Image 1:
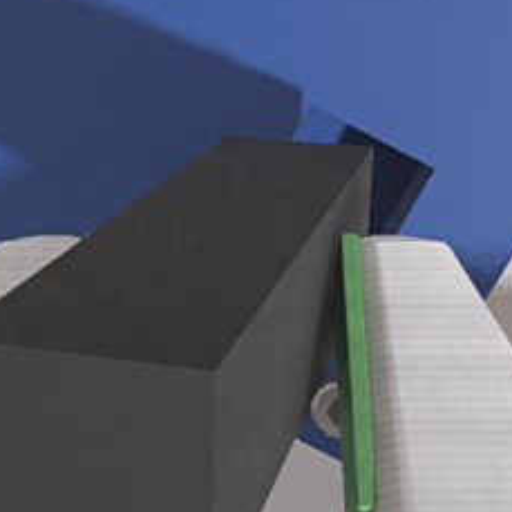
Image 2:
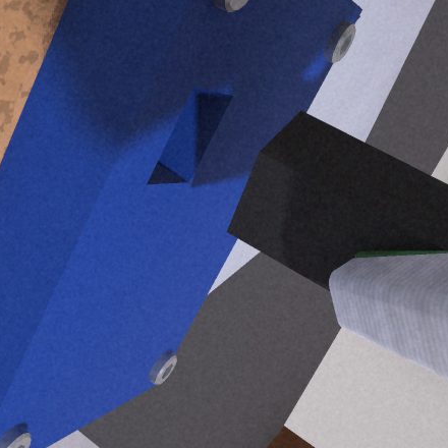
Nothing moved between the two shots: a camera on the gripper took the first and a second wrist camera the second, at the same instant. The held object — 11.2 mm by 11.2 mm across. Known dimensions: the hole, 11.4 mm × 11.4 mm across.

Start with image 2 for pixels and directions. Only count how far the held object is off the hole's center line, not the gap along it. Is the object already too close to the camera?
No
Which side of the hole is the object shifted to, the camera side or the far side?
The far side, 2.7 mm.
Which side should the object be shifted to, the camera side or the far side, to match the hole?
The camera side, 2.7 mm.
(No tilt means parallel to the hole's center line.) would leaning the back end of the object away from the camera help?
no
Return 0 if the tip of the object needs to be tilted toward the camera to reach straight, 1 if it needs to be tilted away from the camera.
1
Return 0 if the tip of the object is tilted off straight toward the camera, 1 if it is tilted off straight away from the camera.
0
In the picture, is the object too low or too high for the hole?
It's too high in the picture.
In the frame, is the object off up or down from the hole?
up
